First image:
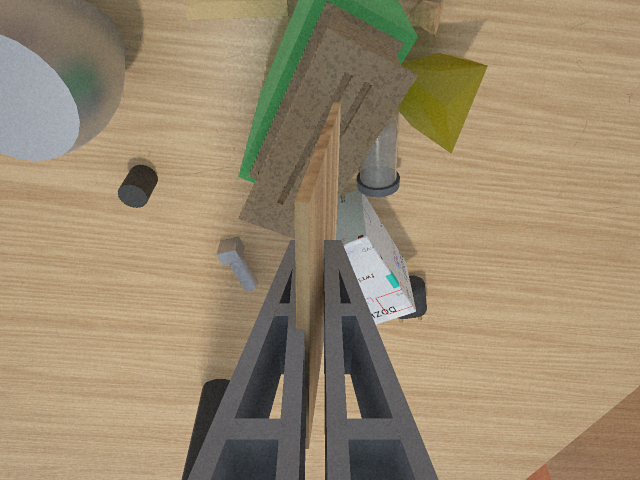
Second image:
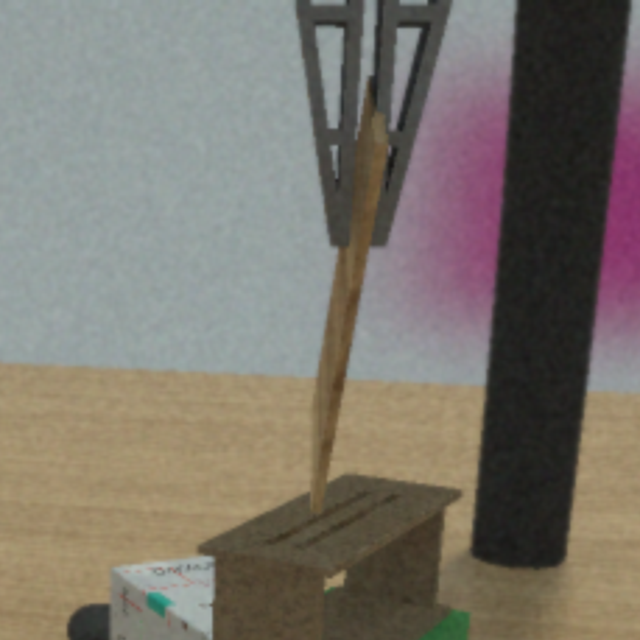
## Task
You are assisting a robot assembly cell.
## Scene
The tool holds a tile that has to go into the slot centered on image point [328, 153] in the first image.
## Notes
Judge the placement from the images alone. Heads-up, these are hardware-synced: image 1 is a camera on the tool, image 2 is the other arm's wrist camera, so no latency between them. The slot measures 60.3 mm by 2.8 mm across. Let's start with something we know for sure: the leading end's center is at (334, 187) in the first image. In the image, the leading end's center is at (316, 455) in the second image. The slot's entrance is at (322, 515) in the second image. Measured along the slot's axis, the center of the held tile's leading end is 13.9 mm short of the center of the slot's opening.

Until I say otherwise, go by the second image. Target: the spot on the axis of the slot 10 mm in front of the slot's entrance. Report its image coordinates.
(324, 475)
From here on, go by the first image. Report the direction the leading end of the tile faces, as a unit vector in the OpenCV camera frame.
[0.10, -0.46, 0.88]
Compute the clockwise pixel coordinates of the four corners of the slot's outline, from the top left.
(364, 82), (372, 85), (299, 211), (293, 208)
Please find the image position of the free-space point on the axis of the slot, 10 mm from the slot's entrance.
(328, 168)
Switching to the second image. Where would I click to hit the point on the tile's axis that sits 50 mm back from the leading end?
(350, 257)
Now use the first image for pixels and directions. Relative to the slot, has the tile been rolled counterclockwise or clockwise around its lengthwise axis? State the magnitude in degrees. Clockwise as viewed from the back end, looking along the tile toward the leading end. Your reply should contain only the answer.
Counterclockwise, 26°
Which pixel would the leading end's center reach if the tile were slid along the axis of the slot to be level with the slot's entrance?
(333, 166)
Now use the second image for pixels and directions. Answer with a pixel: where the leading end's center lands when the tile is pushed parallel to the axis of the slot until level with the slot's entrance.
(313, 509)
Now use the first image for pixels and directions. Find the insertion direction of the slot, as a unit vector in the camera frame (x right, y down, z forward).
[0.00, -0.66, 0.75]
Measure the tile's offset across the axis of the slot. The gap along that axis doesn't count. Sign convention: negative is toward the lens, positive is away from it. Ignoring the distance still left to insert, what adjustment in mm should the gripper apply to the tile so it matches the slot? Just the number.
-6
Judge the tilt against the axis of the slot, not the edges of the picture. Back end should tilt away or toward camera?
away
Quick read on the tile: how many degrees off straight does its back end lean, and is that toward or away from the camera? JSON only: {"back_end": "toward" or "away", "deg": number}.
{"back_end": "toward", "deg": 14}
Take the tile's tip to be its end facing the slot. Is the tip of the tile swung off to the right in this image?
Yes.
